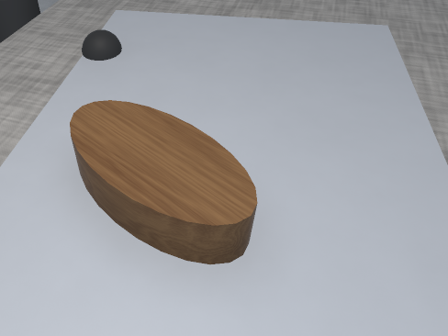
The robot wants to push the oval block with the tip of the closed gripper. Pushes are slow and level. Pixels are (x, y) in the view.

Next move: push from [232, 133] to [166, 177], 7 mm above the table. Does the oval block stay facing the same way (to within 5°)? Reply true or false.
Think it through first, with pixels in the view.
In the view, it goes mostly left.
The center of mass is at [154, 172]. Projected to the push's height, it's at [155, 185].
The push's line passes through the center of mass.
Pushing left, through the center of mass, slides it with almost no turn.
Answer: true
